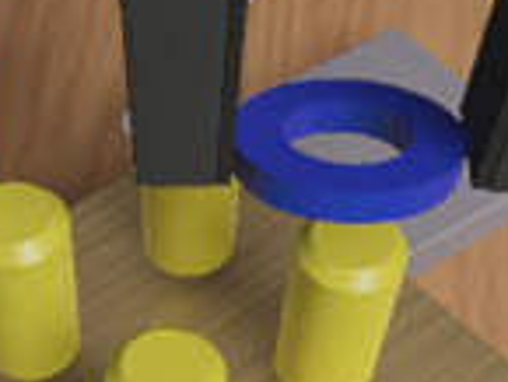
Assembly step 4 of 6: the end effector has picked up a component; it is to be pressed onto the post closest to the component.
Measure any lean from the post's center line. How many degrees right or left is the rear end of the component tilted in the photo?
4° left.
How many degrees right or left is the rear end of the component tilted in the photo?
4° left.
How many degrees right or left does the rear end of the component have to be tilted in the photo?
4° right.
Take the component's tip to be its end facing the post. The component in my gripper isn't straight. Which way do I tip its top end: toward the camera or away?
Toward the camera.
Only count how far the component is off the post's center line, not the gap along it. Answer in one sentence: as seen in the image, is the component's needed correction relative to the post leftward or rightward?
Its needed correction is rightward.
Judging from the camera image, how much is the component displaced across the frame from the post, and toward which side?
3 mm toward the left
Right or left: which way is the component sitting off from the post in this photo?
left
